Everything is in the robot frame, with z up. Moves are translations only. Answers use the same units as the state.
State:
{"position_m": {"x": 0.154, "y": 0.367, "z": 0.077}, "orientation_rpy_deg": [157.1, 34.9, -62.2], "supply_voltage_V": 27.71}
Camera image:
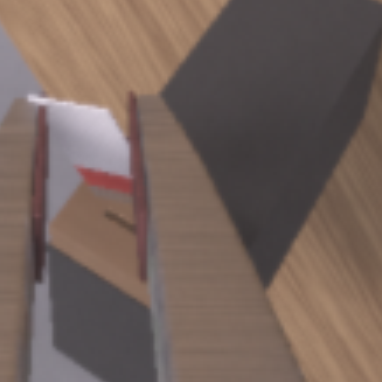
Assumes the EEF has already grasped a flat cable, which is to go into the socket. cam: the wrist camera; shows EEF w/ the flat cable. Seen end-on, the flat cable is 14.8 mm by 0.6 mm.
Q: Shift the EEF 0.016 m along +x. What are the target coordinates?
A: {"x": 0.170, "y": 0.367, "z": 0.077}
